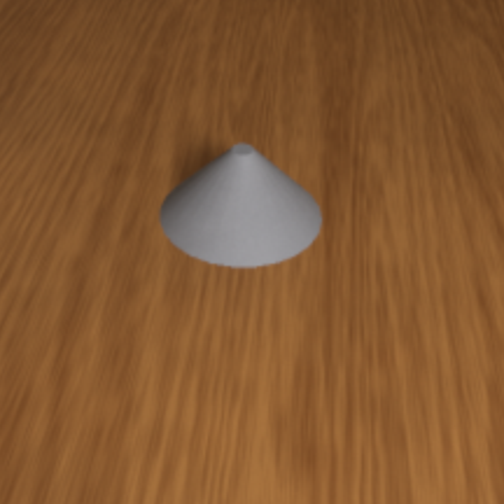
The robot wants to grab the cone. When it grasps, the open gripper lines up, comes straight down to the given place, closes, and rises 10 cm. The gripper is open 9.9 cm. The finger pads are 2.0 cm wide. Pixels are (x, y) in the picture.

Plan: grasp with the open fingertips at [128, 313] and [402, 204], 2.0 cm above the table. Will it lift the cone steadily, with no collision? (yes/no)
no
